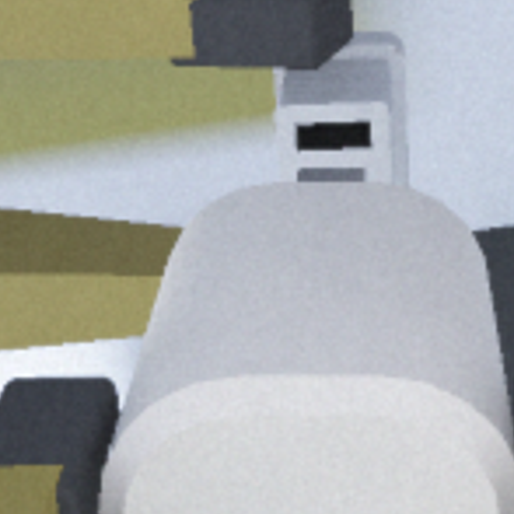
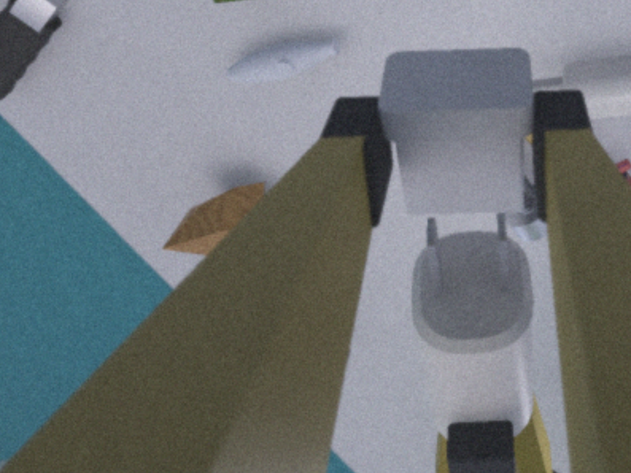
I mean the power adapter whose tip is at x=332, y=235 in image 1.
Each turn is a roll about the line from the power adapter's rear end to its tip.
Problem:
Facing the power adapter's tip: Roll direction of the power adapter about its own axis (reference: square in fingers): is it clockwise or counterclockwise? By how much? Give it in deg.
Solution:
Counterclockwise, 1.6°
